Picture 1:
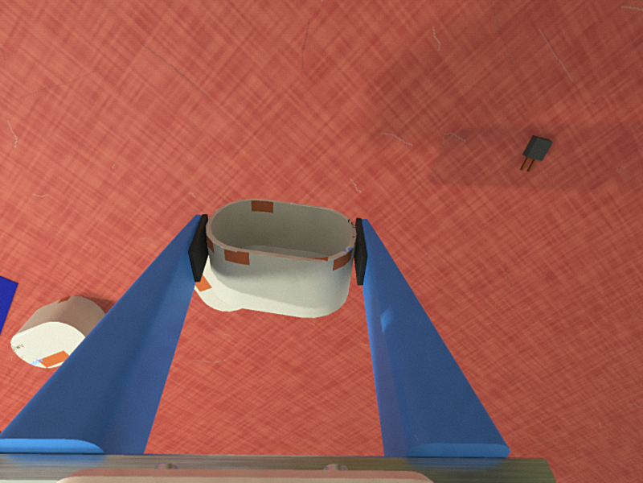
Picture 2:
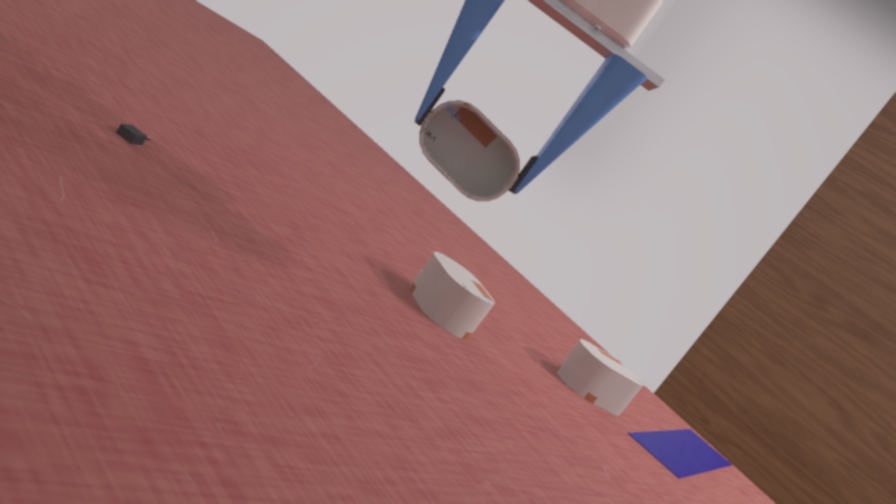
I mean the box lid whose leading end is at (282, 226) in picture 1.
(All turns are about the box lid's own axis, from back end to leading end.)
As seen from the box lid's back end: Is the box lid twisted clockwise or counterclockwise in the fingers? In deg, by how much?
counterclockwise, 9°

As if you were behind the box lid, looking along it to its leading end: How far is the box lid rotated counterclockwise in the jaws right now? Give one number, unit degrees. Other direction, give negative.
9
